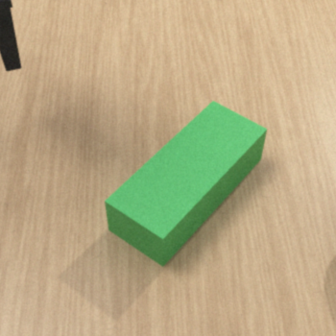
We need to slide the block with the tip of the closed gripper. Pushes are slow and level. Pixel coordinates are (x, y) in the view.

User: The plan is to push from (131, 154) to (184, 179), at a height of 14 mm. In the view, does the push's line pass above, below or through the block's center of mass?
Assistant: Through it

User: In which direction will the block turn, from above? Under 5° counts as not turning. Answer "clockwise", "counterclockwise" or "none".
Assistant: none
